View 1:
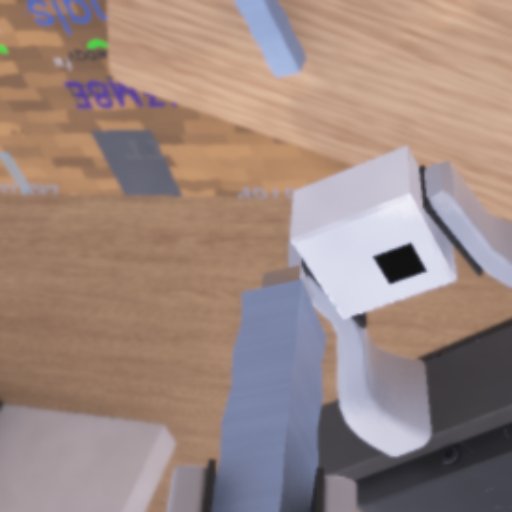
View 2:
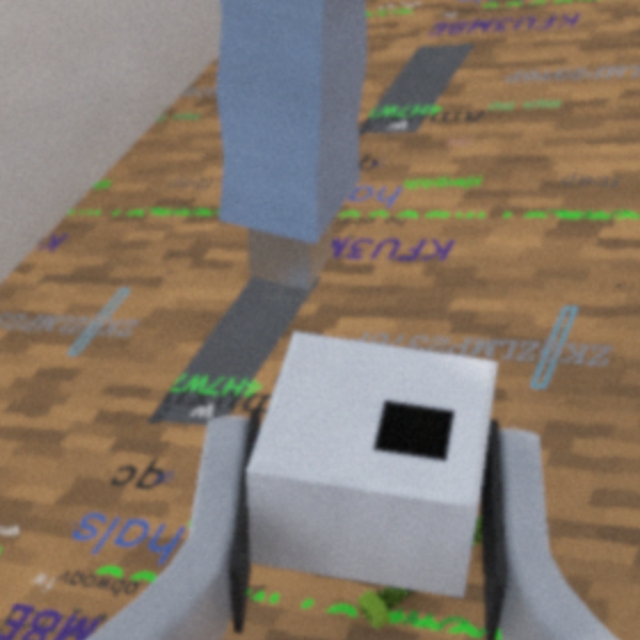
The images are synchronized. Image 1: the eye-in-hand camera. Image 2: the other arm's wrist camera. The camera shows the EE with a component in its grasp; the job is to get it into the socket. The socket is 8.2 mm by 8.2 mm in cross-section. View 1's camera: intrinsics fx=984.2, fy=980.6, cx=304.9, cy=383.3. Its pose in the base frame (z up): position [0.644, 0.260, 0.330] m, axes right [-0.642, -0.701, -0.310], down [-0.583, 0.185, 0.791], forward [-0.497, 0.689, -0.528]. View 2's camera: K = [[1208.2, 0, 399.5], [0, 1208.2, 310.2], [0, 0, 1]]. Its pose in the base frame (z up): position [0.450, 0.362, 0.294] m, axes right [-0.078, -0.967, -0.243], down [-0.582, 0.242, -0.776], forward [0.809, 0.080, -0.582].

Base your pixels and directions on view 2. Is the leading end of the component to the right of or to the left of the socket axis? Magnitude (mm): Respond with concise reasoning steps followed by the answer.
Tip at x=290, y=266, socket at x=414, y=429
Gap along the axis ≈ 10.3 mm
Pushed straight in, it lands at x=289, y=334
Its miss has a component of 129.6 px to the left
Scale that way ≈ 8.66 px/mm
Offset = 129.6 / 8.66 = 15.0 mm
Answer: 15.0 mm left

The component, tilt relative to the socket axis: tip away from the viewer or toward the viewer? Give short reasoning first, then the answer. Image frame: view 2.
If it were straight, the component would be seen about 53° from end-on
It's seen about 55° from end-on
Its tail end leans 55 - 53 = 2° away from the viewer, so its tip points toward the viewer
Answer: toward

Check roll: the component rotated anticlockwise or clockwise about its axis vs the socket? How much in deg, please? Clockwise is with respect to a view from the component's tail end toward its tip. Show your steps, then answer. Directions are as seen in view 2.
Across its tip, its midline runs from x=261, y=259 to x=320, y=274
Matched to the socket, that would run from x=259, y=262 to x=321, y=271
So it's rolled about 9° clockwise
Answer: 9° clockwise

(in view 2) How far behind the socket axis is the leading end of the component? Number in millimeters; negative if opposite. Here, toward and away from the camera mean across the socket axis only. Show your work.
View 2: tip at x=290, y=266, socket at x=414, y=429
View 1: tip at x=288, y=282, socket at x=400, y=264
Let g be the gap along the axis, d the offset away from view 2's camera, and s the offset to the right in view 2
s ≈ -15.0 mm
In view 2 it looks 17.1 mm out along the axis: 0.71 g + 0.7 d + 0.06 s = 17.1
In view 1 it looks 2.5 mm out along the axis: 0.65 g - 0.66 d - 0.38 s = 2.5
Solving: g = 10.4 mm, d = 15.1 mm
Answer: 15.1

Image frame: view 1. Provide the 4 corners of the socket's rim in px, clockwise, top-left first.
x=371, y=256, x=411, y=242, x=427, y=271, x=389, y=285

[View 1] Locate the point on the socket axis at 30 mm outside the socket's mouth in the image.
x=404, y=377

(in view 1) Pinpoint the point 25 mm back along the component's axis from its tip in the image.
x=278, y=378

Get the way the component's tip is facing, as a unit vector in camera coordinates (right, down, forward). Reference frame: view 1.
[0.06, -0.71, 0.70]

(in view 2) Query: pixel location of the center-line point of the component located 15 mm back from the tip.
x=292, y=152

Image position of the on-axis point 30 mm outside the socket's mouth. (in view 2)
x=437, y=206

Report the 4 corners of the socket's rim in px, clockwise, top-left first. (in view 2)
x=384, y=399, x=455, y=410, x=446, y=462, x=372, y=450

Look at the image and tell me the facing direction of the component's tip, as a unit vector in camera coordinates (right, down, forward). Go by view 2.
[-0.07, 0.80, 0.60]

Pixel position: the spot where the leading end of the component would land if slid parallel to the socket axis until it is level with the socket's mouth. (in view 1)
x=291, y=247
